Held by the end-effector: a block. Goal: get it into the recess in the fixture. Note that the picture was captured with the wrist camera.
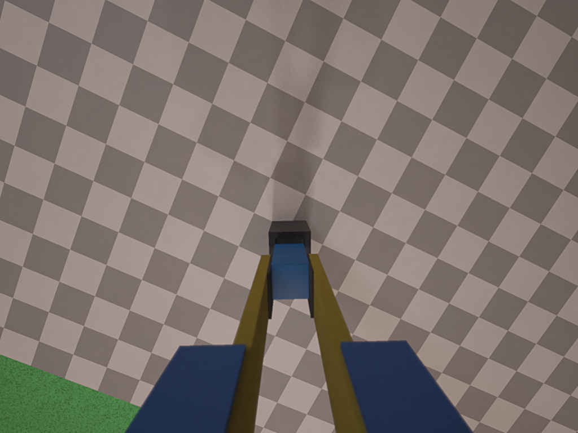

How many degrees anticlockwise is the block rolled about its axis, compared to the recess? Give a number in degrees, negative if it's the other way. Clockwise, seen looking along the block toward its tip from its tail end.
0

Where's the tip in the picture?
[289, 257]

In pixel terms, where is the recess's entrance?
[290, 252]

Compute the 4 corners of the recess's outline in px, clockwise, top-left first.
[275, 238], [304, 237], [304, 265], [276, 266]

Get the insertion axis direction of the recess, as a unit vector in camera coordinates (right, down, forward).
[-0.01, -0.17, 0.99]

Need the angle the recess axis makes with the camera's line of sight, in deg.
18

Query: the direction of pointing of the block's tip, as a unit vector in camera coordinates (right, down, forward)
[-0.01, -0.17, 0.99]

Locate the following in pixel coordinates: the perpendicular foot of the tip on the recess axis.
[290, 257]

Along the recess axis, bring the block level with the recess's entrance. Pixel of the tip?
[289, 252]
